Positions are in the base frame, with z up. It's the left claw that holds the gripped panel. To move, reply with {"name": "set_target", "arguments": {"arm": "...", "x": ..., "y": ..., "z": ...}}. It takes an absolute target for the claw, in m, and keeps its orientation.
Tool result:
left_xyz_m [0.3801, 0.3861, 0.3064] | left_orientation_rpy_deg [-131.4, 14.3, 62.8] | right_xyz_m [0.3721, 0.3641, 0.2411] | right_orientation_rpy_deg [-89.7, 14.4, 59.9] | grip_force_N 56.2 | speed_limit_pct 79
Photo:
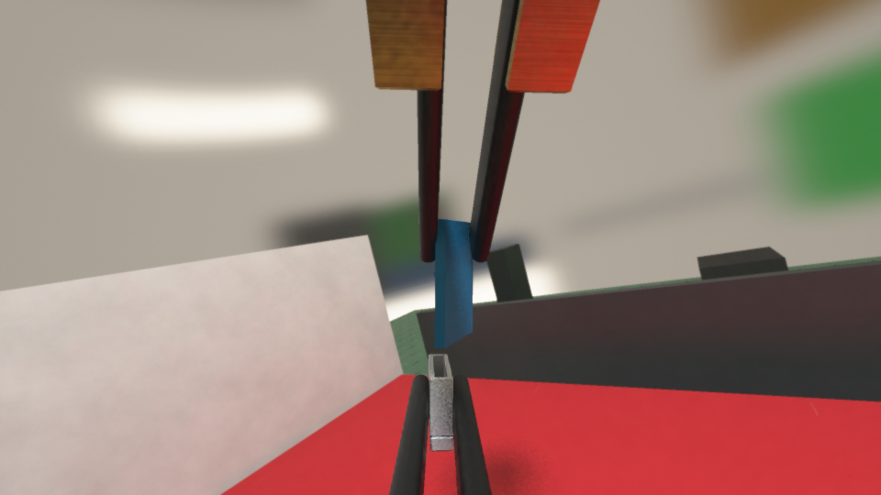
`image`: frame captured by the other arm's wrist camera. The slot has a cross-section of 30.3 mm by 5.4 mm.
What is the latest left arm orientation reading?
[-131.4, 14.3, 62.8]

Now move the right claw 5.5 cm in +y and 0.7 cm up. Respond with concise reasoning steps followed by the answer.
Now at [0.3721, 0.3641, 0.2411]
Move by [0.0000, 0.0550, 0.0070]
x: 0.3721 + 0.0000 = 0.3721
y: 0.3641 + 0.0550 = 0.4191
z: 0.2411 + 0.0070 = 0.2481
Answer: {"name": "set_target", "arguments": {"arm": "right", "x": 0.3721, "y": 0.4191, "z": 0.2481}}
